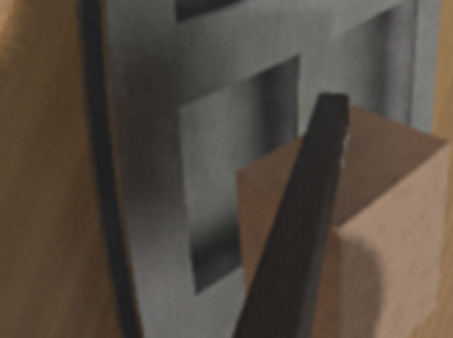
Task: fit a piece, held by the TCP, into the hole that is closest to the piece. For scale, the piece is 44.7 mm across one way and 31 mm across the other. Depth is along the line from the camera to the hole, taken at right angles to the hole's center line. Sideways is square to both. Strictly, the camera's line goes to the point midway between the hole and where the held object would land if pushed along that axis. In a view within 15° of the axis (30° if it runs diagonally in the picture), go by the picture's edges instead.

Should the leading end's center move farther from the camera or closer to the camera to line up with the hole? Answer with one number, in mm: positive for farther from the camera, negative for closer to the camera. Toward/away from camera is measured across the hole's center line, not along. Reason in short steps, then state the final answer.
Leading end at (299, 227), hole at (246, 177)
Gap along the axis ≈ 18.3 mm
Pushed straight in, it lands at (228, 191)
Its miss has a component of 9.5 px closer to the camera
Scale that way ≈ 2.79 px/mm
Offset = 9.5 / 2.79 = 3.4 mm
Answer: 3.4
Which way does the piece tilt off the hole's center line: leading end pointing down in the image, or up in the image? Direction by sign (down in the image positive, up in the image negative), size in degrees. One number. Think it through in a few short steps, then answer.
Leading end at (299, 227)
20 mm back along its center line: (387, 271)
If it were straight, that would be at (390, 267)
The difference has a component of 4.8 px down in the image
At about 5.28 px/mm, that's 4.8 / 5.28 = 0.9 mm
Its rear end leans asin(0.9 / 20) = 3° that way, so its leading end points up in the image
Answer: -3
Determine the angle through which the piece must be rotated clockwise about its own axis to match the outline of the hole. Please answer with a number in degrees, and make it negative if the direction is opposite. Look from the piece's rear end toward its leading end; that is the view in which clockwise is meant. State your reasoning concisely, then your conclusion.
Across its leading end, its midline runs from (241, 265) to (350, 192)
Matched to the hole, that would run from (241, 263) to (350, 194)
So it's rolled about 2° counterclockwise
Answer: 2
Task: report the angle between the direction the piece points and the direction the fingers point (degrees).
58
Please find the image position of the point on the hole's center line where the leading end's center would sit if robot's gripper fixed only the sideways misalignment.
(317, 211)
